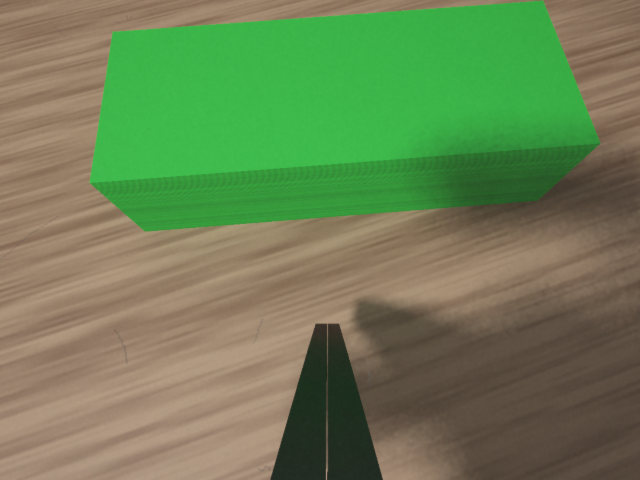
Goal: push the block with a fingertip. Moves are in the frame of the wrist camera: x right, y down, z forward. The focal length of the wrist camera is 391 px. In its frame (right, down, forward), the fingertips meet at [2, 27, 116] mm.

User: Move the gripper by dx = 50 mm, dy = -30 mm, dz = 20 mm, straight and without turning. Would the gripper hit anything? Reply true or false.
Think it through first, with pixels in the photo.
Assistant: Path of the gripper's tip: [327, 331] to [469, 232]
Height above the table: 25 mm to 16 mm
Nothing is in the way.
Answer: false
